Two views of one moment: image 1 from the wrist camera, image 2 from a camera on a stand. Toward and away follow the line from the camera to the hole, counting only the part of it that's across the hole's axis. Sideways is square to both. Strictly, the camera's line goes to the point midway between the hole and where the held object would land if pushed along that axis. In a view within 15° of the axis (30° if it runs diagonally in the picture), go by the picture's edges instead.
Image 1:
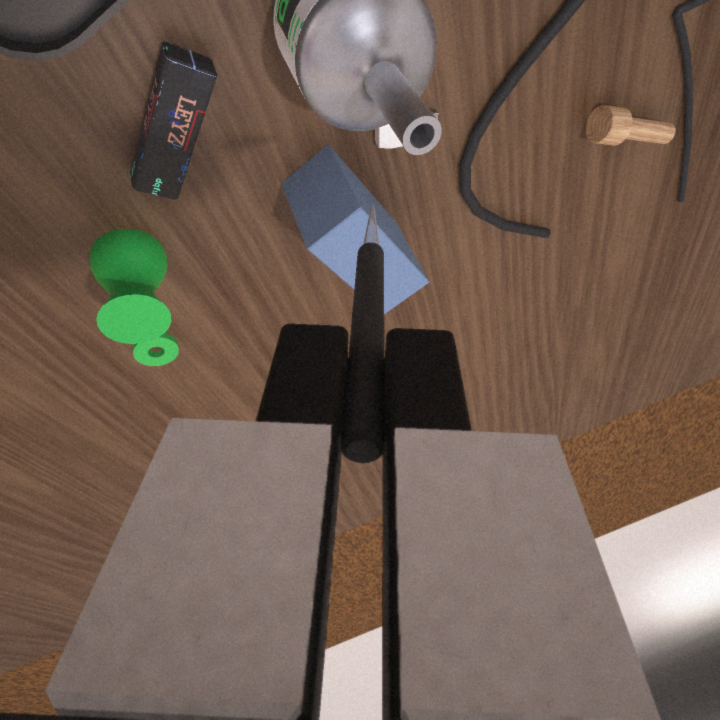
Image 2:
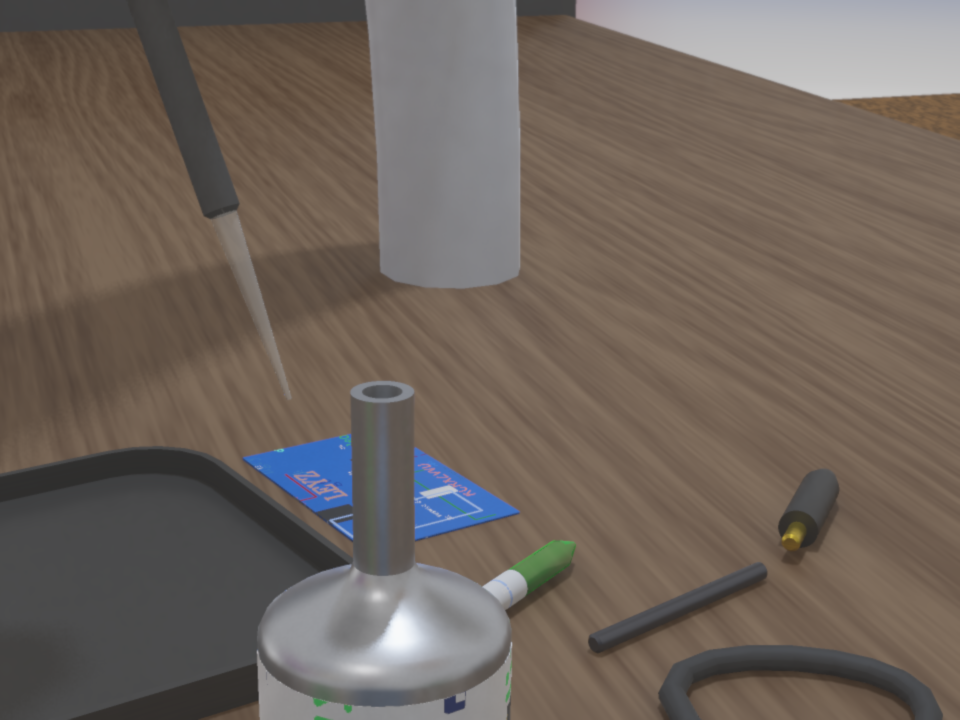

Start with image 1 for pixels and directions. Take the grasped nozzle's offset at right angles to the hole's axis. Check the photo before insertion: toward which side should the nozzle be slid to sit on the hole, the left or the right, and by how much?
The right, 24.2 mm
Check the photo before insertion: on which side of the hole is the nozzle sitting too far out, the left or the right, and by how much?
The left, 24.2 mm
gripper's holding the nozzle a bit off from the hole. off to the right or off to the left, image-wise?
to the left
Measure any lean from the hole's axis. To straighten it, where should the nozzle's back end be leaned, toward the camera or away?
It should be leaned away from the camera.
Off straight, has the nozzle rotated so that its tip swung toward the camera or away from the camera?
Away from the camera
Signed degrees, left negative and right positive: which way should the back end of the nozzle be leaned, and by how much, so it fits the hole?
+8.0°
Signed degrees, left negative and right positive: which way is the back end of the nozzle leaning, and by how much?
-8.0°
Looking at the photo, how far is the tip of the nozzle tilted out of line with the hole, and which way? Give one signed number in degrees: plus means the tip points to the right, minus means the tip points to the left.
8.0°
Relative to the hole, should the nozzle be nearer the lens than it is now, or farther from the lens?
Nearer
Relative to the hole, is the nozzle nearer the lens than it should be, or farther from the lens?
Farther
